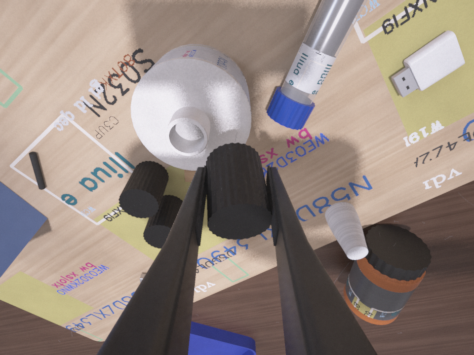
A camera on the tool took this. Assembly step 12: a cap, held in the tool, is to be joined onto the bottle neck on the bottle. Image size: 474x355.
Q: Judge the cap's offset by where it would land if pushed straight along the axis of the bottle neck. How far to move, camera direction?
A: 5.3 mm toward the camera.
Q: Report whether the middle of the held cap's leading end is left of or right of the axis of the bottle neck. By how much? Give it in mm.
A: 22.1 mm right
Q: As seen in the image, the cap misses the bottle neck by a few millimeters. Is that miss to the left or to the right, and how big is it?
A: To the right, 22.1 mm
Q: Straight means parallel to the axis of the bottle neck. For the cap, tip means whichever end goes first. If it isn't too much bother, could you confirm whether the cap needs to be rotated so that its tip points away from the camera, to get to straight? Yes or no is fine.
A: Yes
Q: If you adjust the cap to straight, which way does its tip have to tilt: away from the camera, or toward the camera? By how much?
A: Away from the camera, 11 degrees
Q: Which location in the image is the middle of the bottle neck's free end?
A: (186, 138)
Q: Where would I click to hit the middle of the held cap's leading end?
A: (233, 163)
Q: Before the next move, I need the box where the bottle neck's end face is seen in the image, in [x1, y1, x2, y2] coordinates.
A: [165, 118, 208, 156]
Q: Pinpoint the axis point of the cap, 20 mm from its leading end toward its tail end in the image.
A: (237, 198)
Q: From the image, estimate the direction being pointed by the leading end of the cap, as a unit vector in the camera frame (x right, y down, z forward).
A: [-0.09, -0.74, 0.67]
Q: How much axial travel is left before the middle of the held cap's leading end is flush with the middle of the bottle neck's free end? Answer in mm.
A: 6.0 mm
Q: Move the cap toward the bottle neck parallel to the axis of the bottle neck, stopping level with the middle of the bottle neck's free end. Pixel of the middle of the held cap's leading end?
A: (233, 156)
